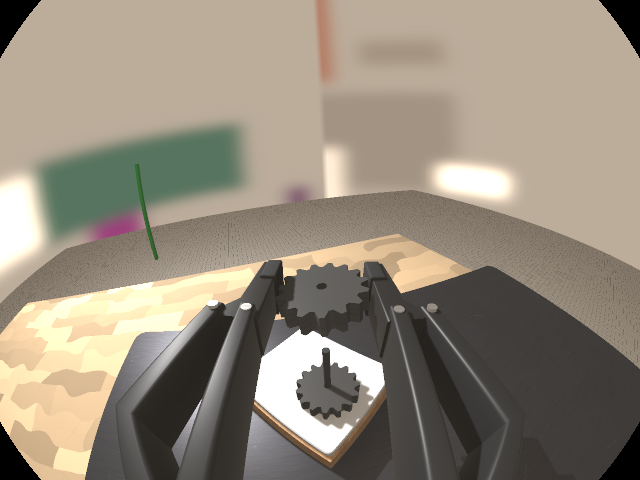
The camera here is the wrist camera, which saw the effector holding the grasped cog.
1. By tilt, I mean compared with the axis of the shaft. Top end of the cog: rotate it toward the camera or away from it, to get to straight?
Away
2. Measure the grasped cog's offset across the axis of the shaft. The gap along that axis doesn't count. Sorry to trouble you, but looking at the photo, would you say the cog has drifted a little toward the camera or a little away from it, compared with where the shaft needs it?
away
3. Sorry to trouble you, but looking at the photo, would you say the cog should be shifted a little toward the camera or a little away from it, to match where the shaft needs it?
toward
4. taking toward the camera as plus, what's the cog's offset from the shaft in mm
-1.5 mm
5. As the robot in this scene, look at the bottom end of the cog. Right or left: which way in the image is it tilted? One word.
right
